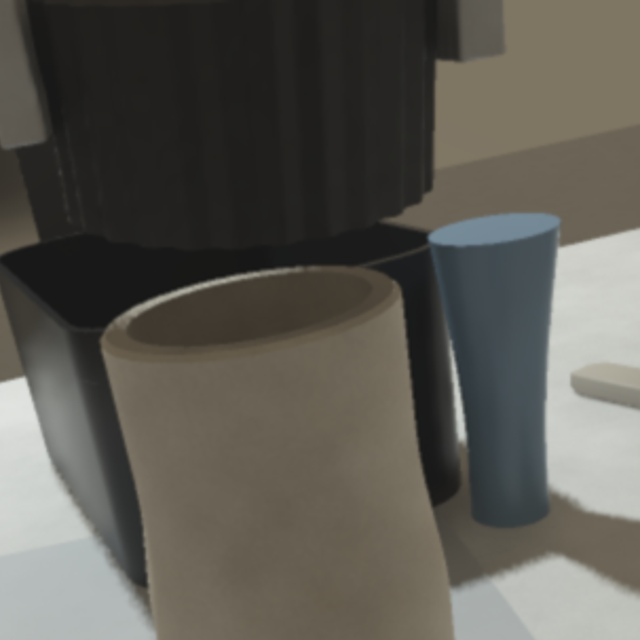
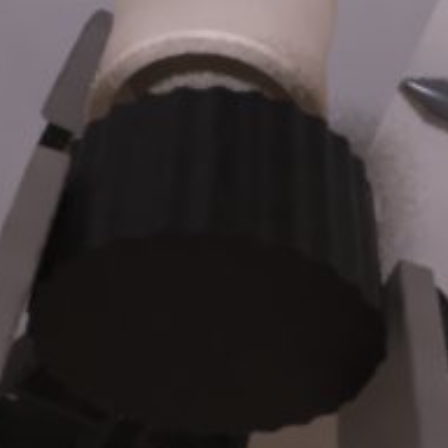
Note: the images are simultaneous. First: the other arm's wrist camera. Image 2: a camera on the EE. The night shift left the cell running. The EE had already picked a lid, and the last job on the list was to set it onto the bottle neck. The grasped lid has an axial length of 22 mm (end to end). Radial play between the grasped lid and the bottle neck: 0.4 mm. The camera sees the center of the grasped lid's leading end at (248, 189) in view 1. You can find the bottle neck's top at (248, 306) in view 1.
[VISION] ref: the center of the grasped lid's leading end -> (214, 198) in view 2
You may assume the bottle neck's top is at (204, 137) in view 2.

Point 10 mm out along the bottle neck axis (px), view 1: (233, 224)
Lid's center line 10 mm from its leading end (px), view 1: (241, 99)
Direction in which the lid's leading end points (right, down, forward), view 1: [0.07, 0.81, 0.58]
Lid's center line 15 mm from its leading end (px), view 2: (207, 291)
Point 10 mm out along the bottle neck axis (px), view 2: (198, 180)
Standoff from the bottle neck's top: 13.5 mm
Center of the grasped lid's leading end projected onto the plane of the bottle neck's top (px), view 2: (222, 138)
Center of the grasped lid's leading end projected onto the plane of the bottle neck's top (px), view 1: (267, 300)

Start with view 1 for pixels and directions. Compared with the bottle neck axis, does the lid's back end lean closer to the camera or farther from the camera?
Closer

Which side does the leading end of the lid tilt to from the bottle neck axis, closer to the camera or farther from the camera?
Farther

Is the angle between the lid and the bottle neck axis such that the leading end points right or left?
Left

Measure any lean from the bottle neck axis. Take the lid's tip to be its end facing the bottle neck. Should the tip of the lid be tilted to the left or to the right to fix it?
The tip should be tilted to the right.

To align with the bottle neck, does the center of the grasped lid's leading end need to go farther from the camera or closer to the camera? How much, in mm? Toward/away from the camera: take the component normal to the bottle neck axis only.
1.0 mm closer

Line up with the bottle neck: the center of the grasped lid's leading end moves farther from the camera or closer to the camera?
Closer
